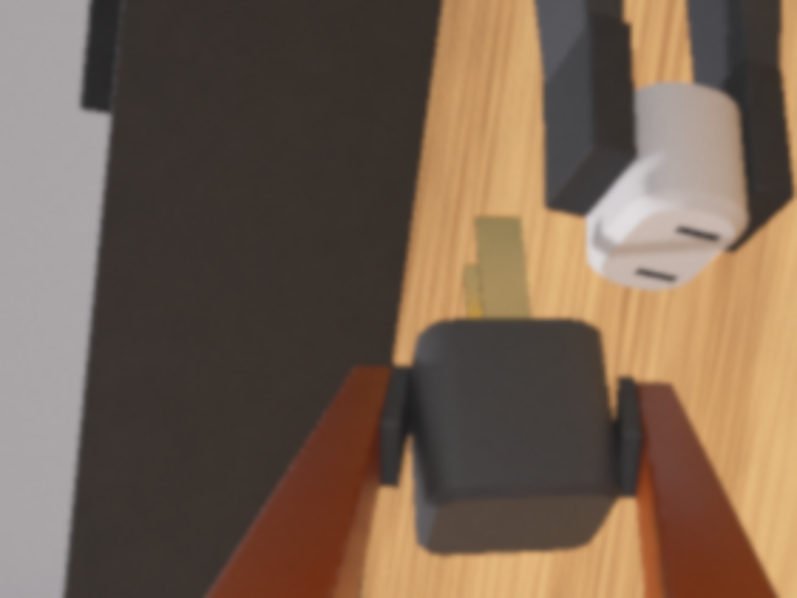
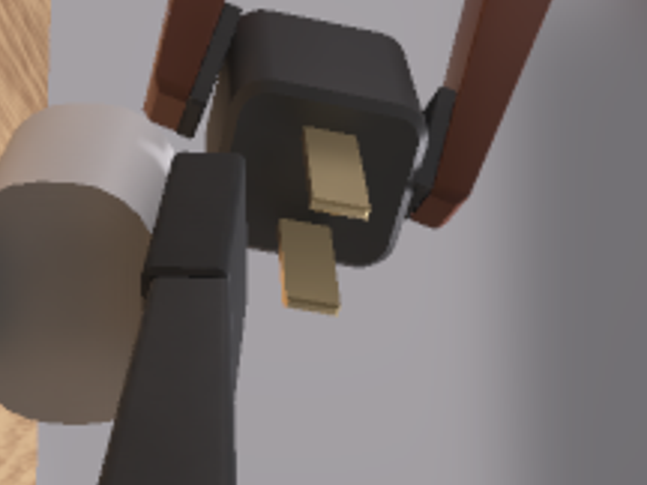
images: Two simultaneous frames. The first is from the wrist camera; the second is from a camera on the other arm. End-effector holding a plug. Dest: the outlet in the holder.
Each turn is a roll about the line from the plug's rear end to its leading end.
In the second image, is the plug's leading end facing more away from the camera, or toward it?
Toward
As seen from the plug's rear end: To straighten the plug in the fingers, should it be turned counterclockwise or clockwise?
Counterclockwise
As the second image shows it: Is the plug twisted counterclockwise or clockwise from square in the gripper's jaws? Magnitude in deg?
7° counterclockwise
